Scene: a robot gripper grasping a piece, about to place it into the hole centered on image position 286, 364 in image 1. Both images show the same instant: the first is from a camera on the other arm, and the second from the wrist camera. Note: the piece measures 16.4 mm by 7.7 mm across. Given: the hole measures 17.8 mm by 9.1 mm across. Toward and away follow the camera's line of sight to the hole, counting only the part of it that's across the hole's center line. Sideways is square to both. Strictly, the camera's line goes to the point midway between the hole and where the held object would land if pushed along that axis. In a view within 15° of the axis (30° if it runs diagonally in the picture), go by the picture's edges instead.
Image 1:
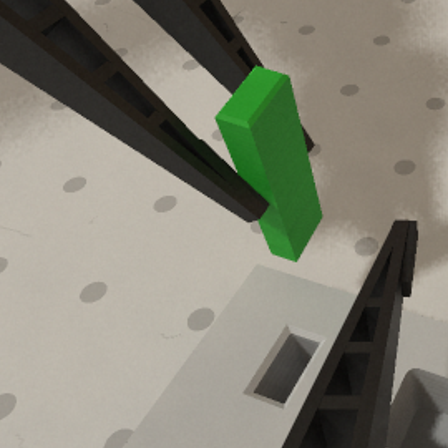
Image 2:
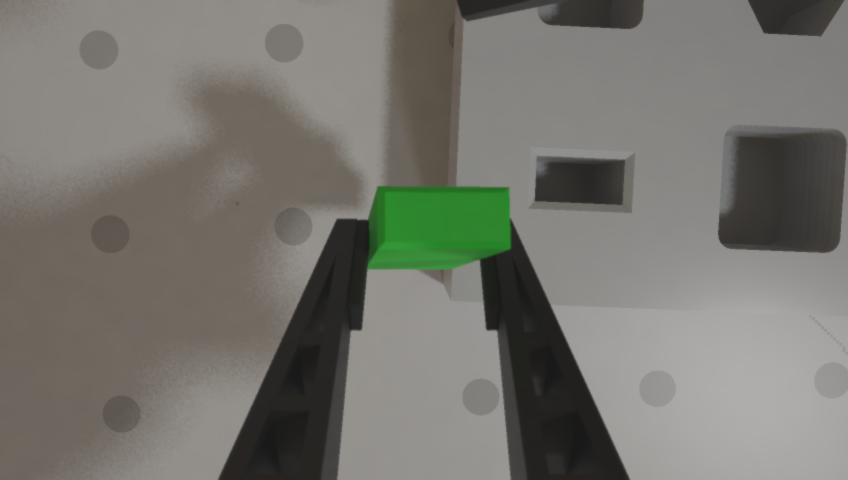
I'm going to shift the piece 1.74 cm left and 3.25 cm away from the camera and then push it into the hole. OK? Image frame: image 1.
No. That move goes the wrong way. Swing the piece's rear end 9° away from the camera, pivoting on its tip. Twist it 3° clockwise, as seen from its rear end. Shift the piece 1.74 cm left and 3.25 cm toward the camera. Then push it straight in.
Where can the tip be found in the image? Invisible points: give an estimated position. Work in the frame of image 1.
(298, 236)
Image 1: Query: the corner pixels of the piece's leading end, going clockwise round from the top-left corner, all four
(300, 213), (319, 219), (296, 260), (276, 253)
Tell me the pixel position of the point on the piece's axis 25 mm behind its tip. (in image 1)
(281, 183)
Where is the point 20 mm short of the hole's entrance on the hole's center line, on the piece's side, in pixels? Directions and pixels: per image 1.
(261, 325)
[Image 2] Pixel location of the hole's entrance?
(581, 180)
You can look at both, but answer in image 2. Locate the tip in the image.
(408, 249)
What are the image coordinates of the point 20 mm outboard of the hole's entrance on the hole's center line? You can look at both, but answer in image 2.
(607, 177)
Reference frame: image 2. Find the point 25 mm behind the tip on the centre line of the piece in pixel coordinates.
(420, 238)
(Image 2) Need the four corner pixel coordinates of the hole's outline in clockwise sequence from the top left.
(538, 155), (627, 159), (624, 205), (535, 201)
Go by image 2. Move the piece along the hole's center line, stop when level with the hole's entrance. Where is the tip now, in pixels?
(407, 247)
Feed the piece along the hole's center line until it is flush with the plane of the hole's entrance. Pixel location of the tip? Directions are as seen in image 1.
(303, 249)
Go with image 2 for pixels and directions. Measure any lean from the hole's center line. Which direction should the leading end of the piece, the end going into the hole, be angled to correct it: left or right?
right
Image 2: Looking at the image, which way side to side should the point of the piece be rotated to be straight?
Right
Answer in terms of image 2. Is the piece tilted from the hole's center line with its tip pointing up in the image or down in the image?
Down
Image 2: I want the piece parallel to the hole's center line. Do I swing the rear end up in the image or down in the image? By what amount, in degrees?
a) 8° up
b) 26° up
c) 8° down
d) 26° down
c
